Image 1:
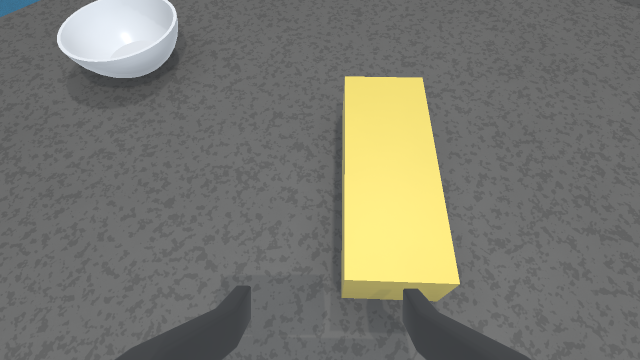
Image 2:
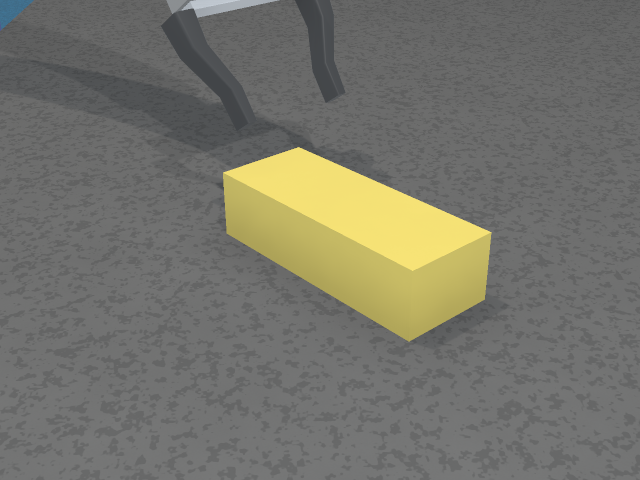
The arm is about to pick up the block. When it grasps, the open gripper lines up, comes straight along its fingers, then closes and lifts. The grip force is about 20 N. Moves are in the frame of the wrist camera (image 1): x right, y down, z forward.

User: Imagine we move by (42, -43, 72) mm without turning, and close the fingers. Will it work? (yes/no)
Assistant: yes

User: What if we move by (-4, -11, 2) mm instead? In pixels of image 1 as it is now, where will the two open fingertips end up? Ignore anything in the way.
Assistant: (244, 279) and (394, 281)

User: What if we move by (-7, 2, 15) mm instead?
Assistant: (244, 295) and (382, 298)

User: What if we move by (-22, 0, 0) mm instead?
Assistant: (204, 303) and (355, 305)

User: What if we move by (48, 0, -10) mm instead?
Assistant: (355, 311) and (519, 314)

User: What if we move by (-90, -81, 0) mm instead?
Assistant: (59, 131) and (208, 132)

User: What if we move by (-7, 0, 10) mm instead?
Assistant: (241, 295) and (383, 298)

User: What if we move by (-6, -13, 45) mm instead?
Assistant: (257, 253) and (374, 254)
